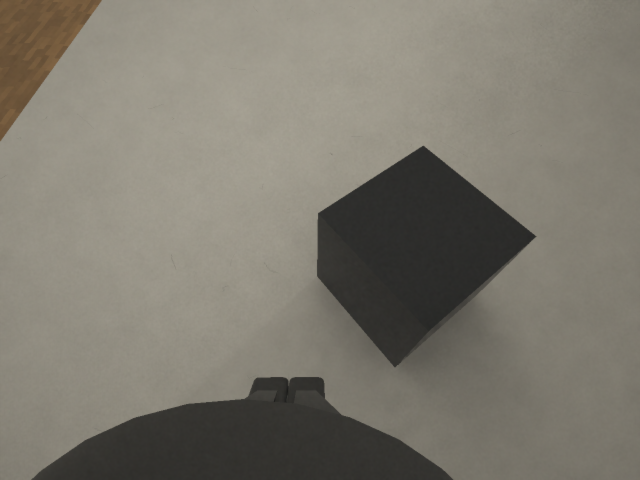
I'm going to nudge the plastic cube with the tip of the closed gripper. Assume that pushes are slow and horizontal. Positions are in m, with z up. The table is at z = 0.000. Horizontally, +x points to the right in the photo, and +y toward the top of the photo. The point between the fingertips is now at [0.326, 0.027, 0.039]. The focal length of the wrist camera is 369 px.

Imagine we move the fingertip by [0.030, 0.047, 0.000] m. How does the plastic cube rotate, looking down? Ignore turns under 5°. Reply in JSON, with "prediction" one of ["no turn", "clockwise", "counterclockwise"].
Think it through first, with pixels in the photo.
The push goes from [289, 393] to [377, 255].
In the photo, it goes mostly up.
The center of mass is at [408, 259]. Projected to the push's height, it's at [416, 243].
The push's line passes left of the center of mass.
Pushing up, left of the center of mass, turns it clockwise.
Answer: {"prediction": "clockwise"}

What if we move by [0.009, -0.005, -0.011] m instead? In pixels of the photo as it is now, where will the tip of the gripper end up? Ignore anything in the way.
[318, 416]

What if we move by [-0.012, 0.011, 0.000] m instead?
[250, 355]
